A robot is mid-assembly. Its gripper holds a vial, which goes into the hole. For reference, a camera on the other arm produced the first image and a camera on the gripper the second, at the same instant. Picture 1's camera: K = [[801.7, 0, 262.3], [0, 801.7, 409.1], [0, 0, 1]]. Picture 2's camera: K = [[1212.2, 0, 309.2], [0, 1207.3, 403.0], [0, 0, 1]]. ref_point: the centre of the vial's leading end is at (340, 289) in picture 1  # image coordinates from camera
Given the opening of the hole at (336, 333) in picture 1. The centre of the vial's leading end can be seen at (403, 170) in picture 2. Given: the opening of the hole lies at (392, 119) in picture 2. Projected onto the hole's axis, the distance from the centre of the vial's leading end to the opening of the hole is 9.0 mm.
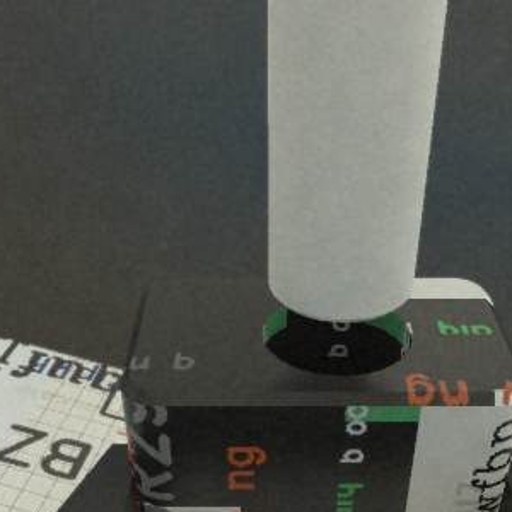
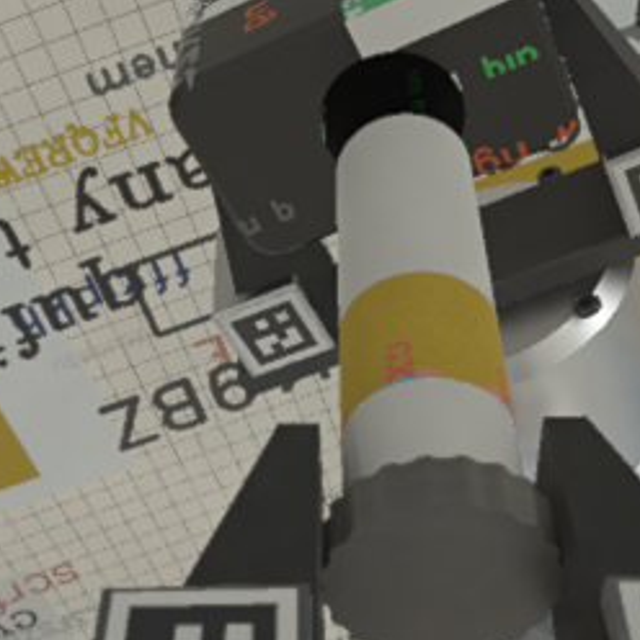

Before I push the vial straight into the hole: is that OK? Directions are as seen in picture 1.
No. Move the vial 3.4 mm away from the camera. Then slide it straight in.
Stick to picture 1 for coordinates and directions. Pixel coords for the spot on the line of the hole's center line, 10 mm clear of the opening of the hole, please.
(340, 270)
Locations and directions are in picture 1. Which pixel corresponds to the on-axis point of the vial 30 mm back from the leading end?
(354, 45)
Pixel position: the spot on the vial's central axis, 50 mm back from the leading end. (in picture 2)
(425, 409)
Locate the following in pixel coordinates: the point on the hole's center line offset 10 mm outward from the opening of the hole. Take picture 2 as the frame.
(395, 154)
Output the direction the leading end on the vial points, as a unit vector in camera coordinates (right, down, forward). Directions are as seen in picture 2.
[0.01, -0.67, 0.74]
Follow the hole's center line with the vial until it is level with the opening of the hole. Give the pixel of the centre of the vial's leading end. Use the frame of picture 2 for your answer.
(399, 138)
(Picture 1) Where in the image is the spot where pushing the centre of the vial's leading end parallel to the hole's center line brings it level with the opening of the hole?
(336, 346)
